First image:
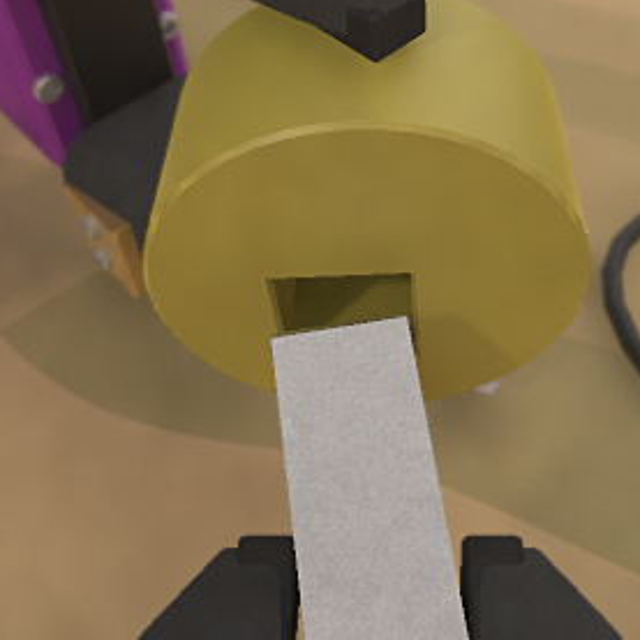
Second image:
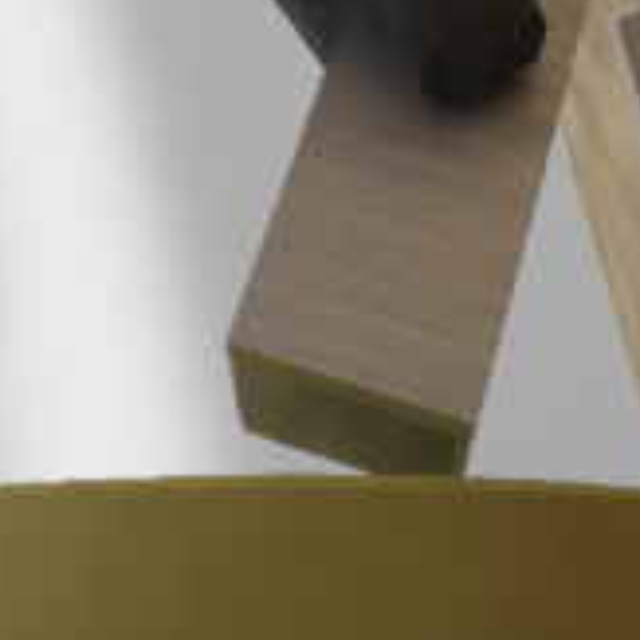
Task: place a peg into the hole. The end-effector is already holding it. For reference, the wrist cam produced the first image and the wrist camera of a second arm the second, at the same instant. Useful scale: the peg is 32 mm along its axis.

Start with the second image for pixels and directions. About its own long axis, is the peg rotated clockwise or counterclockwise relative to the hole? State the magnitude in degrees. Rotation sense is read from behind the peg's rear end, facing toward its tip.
clockwise, 3.5 deg
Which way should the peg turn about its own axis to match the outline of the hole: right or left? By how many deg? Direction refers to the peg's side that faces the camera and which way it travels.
right, 3.5 deg
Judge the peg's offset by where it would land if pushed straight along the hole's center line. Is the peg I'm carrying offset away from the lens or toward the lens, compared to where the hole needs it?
It's offset toward the lens.
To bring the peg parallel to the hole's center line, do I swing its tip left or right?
right
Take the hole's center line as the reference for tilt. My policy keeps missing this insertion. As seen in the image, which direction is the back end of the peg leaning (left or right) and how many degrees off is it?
Right, 18.6 degrees
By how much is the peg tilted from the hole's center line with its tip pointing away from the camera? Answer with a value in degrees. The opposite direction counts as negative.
-10.0
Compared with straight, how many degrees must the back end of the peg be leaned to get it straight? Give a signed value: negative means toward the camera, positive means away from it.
-10.0°
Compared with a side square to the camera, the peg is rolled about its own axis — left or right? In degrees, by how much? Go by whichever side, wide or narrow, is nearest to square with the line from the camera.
left, 5.2 deg
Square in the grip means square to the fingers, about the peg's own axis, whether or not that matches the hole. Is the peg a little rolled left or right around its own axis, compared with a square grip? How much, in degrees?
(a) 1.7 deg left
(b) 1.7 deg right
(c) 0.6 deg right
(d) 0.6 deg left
a
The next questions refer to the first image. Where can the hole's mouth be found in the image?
(346, 320)
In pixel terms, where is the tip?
(339, 340)
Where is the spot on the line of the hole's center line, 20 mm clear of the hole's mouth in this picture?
(341, 500)
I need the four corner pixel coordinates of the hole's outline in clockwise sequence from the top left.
(271, 281), (410, 275), (415, 356), (288, 361)
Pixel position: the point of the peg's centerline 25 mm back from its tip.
(380, 610)
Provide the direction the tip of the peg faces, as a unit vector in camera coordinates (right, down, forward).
[-0.17, -0.85, 0.50]
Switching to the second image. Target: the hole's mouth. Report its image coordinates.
(383, 512)
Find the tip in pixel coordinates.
(344, 433)
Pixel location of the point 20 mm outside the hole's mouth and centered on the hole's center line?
(372, 151)
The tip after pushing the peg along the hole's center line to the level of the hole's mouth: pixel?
(345, 511)
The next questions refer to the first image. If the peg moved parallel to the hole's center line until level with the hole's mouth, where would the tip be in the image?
(340, 309)
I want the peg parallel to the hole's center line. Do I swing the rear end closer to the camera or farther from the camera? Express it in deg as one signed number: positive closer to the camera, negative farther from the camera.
18.3
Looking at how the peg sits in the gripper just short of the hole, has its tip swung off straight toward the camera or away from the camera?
Its tip has swung 18.3° toward the camera.
